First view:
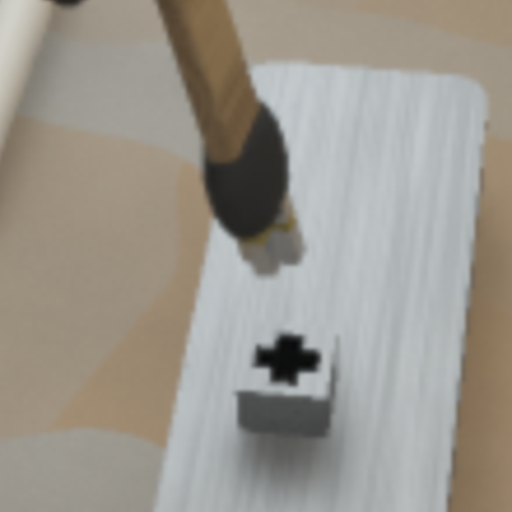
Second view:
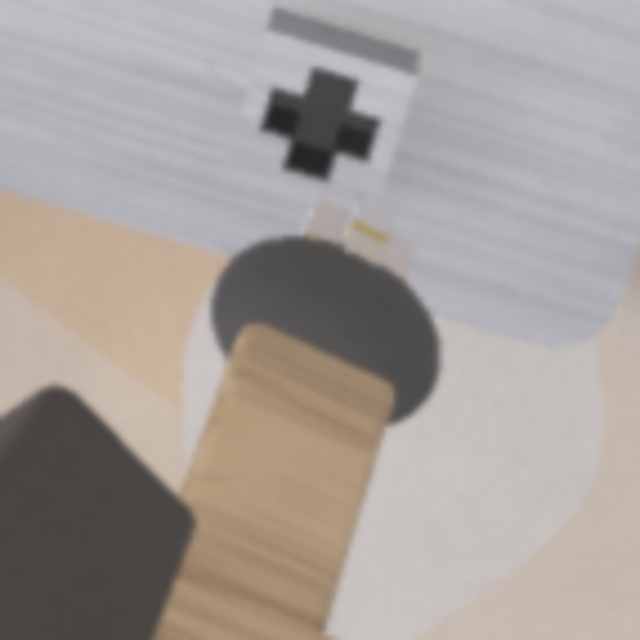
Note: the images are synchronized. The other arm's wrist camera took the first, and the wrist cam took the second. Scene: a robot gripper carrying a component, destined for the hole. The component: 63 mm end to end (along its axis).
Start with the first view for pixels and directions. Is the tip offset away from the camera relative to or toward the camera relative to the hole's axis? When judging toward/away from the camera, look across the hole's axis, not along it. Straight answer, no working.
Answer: Toward
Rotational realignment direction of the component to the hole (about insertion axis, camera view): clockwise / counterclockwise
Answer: counterclockwise
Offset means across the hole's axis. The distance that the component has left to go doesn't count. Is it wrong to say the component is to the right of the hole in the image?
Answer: Yes
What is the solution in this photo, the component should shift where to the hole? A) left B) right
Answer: B
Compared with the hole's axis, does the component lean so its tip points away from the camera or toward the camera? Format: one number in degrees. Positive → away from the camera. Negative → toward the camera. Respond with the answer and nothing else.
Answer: -5.0
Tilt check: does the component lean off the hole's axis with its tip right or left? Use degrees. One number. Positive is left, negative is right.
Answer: -11.6
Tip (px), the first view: (275, 256)
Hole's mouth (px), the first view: (287, 358)
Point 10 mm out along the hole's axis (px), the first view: (284, 300)
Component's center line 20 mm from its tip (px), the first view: (226, 108)
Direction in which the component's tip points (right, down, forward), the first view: [0.20, 0.64, 0.74]
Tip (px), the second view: (360, 233)
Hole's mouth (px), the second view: (320, 124)
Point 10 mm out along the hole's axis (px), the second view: (312, 163)
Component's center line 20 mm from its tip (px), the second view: (304, 401)
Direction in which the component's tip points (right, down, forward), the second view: [0.01, -0.51, 0.86]
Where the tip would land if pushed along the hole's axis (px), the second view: (373, 144)
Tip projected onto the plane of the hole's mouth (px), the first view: (280, 384)
